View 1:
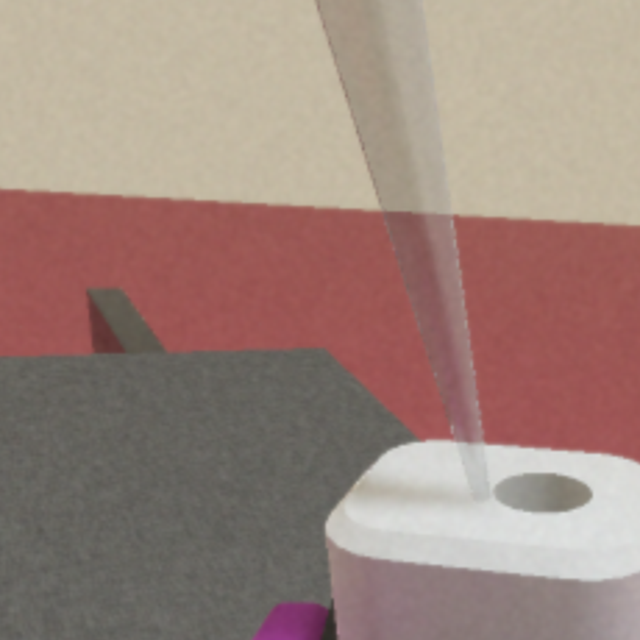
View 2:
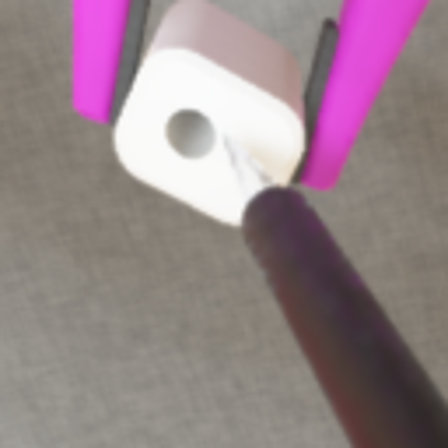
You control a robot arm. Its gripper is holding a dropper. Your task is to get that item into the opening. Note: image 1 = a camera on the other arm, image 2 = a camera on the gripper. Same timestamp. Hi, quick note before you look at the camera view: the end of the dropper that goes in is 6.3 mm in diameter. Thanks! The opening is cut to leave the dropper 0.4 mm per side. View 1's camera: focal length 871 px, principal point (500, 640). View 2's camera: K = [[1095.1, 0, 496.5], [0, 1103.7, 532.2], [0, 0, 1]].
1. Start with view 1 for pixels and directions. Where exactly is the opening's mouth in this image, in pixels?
(542, 492)
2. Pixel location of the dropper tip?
(482, 497)
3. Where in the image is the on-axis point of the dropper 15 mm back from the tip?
(432, 276)
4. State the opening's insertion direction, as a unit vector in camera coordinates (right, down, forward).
[-0.01, 0.83, 0.55]
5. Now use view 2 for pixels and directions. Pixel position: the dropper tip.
(224, 133)
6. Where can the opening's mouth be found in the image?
(190, 134)
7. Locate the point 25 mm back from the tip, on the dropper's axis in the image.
(258, 190)
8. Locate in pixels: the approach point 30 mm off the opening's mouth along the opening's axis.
(172, 208)
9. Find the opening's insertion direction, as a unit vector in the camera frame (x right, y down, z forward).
[-0.15, -0.58, 0.80]
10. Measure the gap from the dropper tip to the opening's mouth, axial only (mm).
0.3
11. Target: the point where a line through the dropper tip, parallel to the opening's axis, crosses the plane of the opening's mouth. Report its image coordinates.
(224, 132)
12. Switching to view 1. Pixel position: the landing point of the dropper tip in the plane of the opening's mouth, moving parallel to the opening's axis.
(482, 501)
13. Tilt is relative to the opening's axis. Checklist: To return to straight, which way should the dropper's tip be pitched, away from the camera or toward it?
The tip should be pitched 4° toward the camera.
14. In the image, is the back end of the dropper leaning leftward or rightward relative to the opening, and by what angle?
Leftward, 11°
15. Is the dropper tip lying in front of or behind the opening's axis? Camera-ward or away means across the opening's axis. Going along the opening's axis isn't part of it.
in front
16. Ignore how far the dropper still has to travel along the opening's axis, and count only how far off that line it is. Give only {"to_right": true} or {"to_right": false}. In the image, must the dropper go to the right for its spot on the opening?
{"to_right": true}
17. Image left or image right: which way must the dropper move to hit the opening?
Image right
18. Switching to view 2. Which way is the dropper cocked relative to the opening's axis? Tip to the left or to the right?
left
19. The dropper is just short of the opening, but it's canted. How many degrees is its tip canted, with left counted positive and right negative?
+11°
